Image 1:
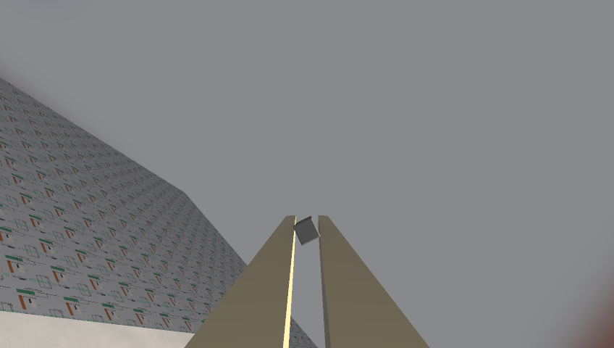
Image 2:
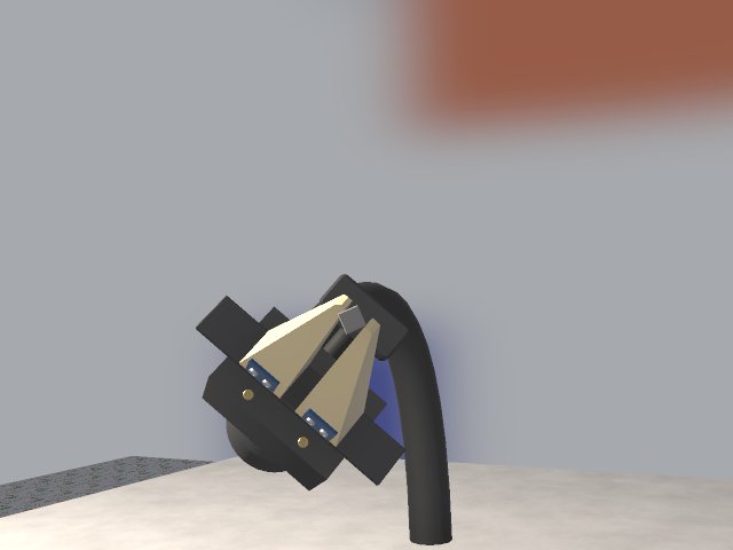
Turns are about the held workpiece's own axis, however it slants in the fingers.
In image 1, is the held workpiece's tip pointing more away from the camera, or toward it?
away
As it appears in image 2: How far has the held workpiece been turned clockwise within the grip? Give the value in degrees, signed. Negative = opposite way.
26
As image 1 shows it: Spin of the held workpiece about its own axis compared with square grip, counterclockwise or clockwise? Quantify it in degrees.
26 degrees counterclockwise
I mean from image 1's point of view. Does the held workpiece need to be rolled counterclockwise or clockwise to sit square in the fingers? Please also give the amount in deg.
26 degrees clockwise
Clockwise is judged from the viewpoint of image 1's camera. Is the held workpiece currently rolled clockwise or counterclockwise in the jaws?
counterclockwise
